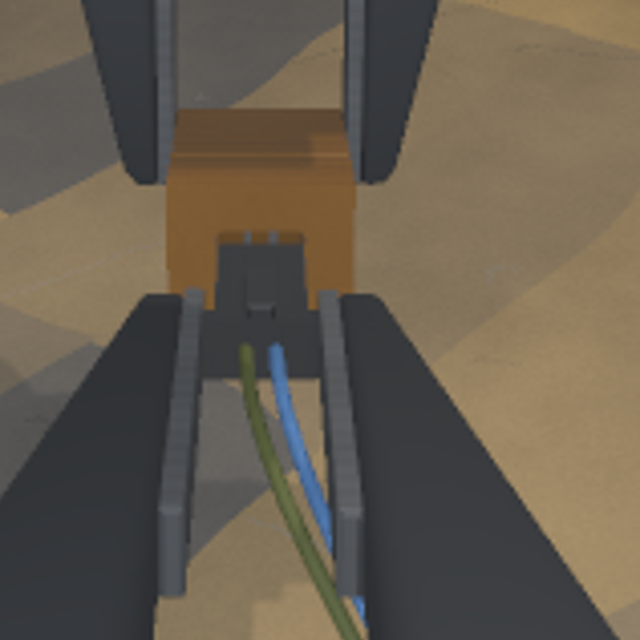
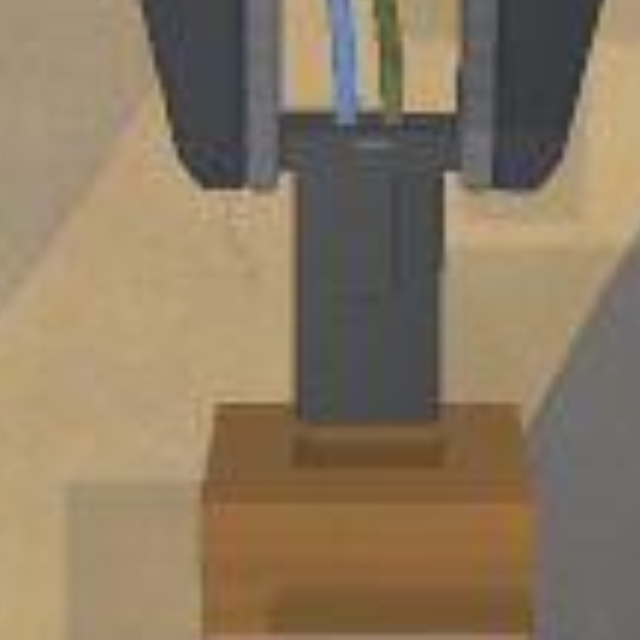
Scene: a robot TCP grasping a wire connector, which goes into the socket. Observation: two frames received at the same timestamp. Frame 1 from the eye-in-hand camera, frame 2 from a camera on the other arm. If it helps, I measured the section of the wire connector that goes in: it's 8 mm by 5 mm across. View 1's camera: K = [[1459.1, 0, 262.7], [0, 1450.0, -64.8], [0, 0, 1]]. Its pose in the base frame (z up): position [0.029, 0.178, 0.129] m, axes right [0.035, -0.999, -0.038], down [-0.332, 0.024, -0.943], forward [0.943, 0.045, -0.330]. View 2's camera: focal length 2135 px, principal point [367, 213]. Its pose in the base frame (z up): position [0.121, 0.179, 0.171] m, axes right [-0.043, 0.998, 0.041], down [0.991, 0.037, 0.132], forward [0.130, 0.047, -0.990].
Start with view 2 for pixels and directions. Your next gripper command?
It's lined up and straight, so guide it straight in.
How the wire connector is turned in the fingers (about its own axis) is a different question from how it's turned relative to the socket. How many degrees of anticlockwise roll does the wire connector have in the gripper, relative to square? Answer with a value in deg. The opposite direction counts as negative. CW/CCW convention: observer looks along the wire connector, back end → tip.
0
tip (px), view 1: [261, 267]
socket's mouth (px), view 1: [260, 257]
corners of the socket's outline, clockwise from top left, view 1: [216, 231], [304, 231], [304, 283], [217, 283]
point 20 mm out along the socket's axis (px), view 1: [262, 358]
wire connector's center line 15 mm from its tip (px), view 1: [260, 342]
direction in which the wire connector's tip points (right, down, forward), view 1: [0.00, -0.19, 0.98]
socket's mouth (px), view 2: [367, 450]
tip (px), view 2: [367, 409]
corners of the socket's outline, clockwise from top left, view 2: [294, 432], [439, 432], [443, 468], [291, 468]
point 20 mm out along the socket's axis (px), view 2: [367, 102]
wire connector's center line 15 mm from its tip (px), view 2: [369, 148]
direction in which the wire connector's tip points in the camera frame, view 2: [-0.01, 0.96, 0.27]
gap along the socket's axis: 2.5 mm
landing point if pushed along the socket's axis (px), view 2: [367, 451]
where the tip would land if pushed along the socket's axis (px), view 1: [260, 256]
